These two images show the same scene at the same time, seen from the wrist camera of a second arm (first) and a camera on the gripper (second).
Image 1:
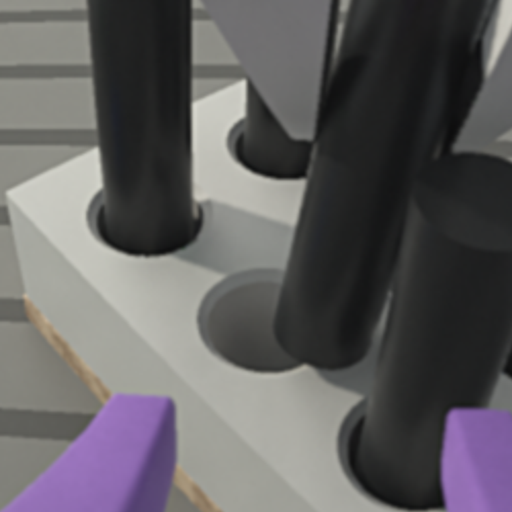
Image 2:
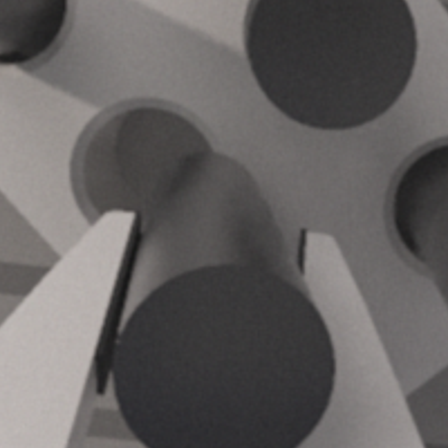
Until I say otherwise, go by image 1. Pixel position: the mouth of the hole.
(267, 319)
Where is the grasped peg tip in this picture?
(322, 330)
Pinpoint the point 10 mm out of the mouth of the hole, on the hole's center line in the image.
(270, 284)
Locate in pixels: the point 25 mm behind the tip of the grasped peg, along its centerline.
(350, 236)
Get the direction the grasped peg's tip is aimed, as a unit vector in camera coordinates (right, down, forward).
[-0.20, 0.71, 0.68]
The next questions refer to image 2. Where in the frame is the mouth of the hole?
(149, 176)
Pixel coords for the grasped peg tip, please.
(207, 206)
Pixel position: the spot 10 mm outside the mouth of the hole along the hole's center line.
(140, 185)
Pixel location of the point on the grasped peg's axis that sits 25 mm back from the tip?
(210, 232)
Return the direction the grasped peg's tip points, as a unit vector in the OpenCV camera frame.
[-0.18, -0.22, 0.96]
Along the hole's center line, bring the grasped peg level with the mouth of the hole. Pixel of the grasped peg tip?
(208, 204)
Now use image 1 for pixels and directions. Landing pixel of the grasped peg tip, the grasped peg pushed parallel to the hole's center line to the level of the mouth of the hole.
(321, 338)
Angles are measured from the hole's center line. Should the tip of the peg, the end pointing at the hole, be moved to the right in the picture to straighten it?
Yes
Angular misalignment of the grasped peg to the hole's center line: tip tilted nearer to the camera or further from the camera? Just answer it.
nearer
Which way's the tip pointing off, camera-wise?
Toward the camera.
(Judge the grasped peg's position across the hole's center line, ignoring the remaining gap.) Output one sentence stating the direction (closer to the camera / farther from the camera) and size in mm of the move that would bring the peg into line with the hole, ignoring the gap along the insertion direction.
Move it 3.6 mm farther from the camera.
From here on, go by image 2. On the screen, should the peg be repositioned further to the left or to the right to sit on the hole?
It should be repositioned further to the left.
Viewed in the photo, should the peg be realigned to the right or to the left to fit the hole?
Left
